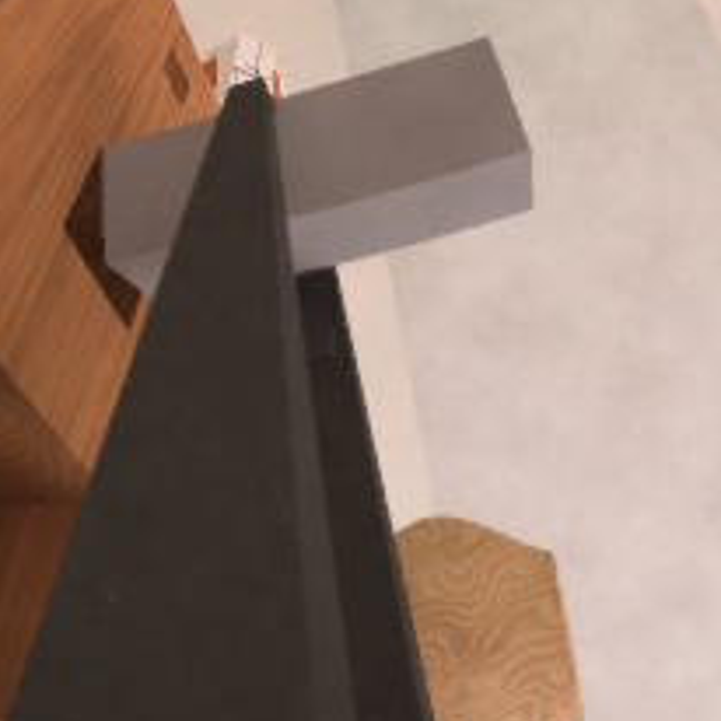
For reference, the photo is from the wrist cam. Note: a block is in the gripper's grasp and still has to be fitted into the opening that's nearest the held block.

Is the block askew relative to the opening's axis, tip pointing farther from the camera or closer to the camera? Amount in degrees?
3 degrees closer
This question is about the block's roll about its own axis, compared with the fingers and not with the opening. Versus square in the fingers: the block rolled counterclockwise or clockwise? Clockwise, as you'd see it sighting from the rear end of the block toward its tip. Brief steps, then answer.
Across its tip, its midline runs from [130, 175] to [134, 285]
Square in the fingers, that would run from [141, 192] to [121, 269]
So it's rolled about 26° counterclockwise
Answer: counterclockwise
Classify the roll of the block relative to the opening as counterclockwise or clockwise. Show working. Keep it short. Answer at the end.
Across its tip, its midline runs from [130, 175] to [134, 285]
Matched to the opening, that would run from [142, 193] to [120, 267]
So it's rolled about 28° counterclockwise
Answer: counterclockwise
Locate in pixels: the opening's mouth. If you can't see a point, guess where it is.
[114, 237]
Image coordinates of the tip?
[132, 228]
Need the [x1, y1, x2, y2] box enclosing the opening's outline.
[61, 144, 156, 333]
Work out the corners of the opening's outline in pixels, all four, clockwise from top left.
[101, 144], [156, 245], [129, 333], [61, 225]
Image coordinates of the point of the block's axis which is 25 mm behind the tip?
[256, 197]
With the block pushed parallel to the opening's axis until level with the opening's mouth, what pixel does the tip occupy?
[121, 230]
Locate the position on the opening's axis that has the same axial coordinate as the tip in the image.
[125, 234]
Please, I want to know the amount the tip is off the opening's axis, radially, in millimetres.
3.6
